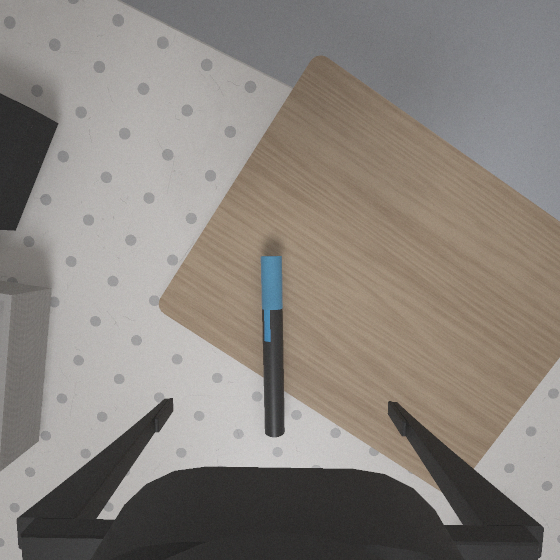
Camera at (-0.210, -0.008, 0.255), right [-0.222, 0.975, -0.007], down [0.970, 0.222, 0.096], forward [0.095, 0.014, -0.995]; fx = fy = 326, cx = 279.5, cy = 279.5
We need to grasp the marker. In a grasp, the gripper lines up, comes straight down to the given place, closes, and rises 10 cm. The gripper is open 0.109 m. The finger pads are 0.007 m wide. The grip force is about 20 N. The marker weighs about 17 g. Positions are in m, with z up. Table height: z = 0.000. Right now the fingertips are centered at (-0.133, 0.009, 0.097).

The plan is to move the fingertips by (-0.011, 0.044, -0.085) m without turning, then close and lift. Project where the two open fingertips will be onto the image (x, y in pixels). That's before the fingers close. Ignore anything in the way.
(269, 350) and (411, 352)

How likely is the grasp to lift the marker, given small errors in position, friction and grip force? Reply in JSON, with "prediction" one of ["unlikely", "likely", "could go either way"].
{"prediction": "unlikely"}

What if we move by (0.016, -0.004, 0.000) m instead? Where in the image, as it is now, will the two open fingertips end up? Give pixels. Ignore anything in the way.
(160, 431) and (372, 434)

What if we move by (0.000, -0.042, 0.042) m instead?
(30, 432) and (316, 436)

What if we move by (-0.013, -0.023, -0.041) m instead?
(162, 346) and (335, 348)

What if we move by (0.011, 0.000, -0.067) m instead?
(201, 373) and (353, 376)

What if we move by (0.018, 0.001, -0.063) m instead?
(199, 385) and (353, 387)

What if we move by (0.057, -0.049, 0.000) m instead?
(62, 484) and (269, 488)

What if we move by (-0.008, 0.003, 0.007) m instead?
(178, 397) and (403, 400)

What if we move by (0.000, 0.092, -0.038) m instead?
(337, 407) and (511, 410)
